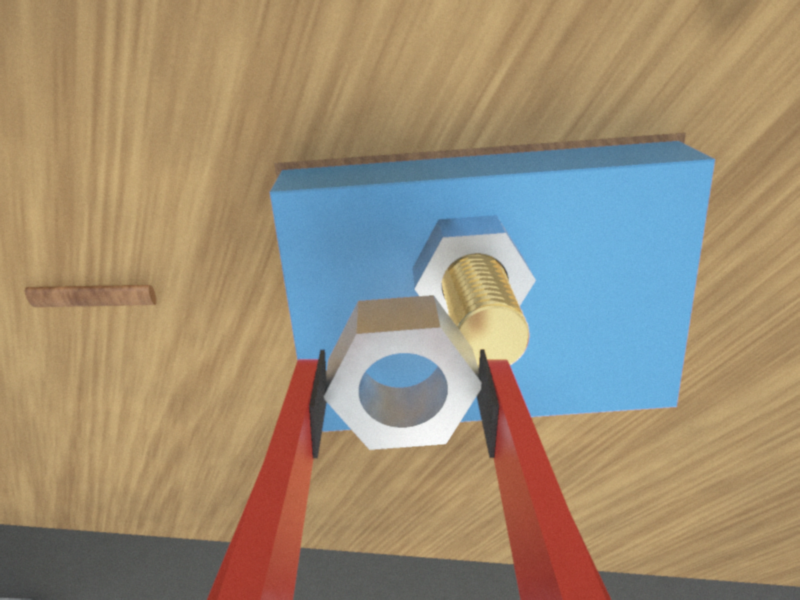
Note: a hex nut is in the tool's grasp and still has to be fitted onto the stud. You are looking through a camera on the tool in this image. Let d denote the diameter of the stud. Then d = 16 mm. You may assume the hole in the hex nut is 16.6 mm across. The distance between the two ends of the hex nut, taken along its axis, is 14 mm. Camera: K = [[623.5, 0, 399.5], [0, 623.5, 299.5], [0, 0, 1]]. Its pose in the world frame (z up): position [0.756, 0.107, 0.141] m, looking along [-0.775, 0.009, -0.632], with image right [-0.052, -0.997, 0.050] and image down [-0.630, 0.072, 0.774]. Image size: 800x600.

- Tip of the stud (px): (492, 339)
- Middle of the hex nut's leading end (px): (400, 353)
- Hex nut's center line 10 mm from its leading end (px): (402, 380)
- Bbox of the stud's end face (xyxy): [457, 308, 527, 369]
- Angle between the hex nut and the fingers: 2°
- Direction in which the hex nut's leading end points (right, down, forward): [-0.04, -0.44, 0.90]
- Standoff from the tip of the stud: 2 mm
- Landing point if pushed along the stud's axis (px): (400, 349)

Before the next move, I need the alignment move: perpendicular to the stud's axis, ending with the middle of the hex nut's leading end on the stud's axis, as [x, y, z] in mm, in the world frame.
[0.7, -19.1, -0.3]

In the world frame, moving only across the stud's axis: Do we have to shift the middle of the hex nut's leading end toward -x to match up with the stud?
No

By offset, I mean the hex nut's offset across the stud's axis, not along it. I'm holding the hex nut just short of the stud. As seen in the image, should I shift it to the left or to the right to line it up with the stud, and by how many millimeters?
To the right, 19 mm

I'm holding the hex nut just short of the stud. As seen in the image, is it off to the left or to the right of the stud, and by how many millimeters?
To the left, 19 mm

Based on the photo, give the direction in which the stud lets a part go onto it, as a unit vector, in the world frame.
[-0.42, 0.00, -0.91]
